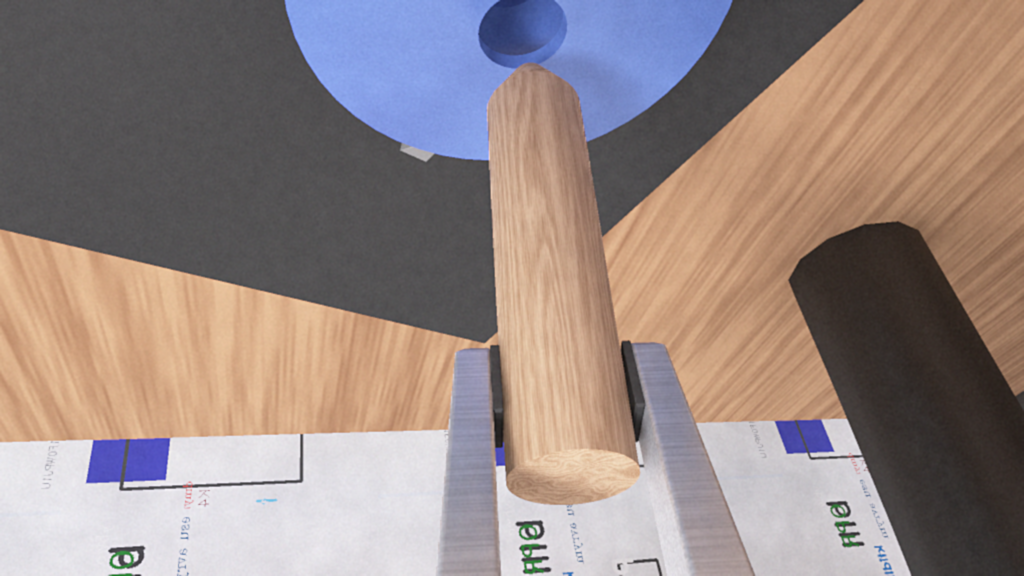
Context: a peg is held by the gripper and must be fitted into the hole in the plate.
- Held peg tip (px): [529, 75]
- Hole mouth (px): [522, 32]
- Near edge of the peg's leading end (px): [526, 62]
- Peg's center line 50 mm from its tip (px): [544, 211]
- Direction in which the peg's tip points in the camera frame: [-0.05, -0.79, 0.61]
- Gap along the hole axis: 11.3 mm
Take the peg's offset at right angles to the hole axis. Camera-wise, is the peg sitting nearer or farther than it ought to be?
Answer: farther
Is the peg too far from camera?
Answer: Yes
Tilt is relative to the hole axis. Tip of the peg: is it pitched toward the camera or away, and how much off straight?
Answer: Away, 3°
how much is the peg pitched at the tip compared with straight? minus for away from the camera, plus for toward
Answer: -3°
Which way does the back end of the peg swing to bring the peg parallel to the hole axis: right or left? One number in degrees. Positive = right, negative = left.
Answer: +5
